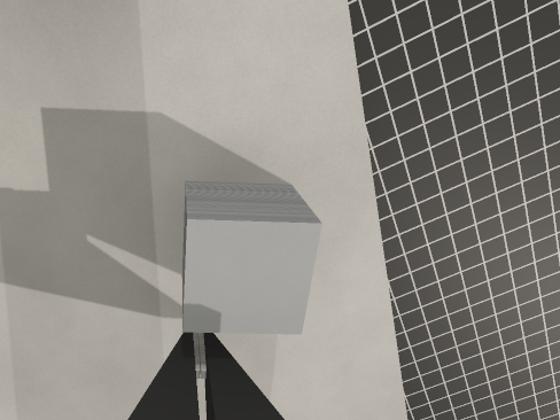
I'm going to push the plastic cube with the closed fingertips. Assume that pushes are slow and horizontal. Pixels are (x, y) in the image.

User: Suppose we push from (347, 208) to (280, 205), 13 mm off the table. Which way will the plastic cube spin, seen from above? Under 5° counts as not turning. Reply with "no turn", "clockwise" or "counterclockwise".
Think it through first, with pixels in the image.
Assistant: In the image, it goes mostly left.
The center of mass is at (240, 253). Projected to the push's height, it's at (238, 246).
The push's line passes above the center of mass.
Pushing left, above the center of mass, turns it counterclockwise.
Answer: counterclockwise
